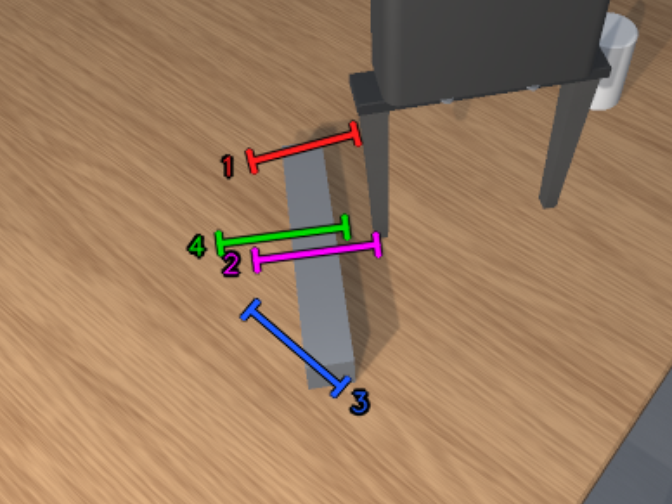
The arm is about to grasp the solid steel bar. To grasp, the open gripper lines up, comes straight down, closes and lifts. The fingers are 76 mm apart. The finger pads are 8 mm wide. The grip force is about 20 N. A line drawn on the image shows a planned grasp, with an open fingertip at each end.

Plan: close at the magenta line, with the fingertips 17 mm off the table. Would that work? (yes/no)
yes
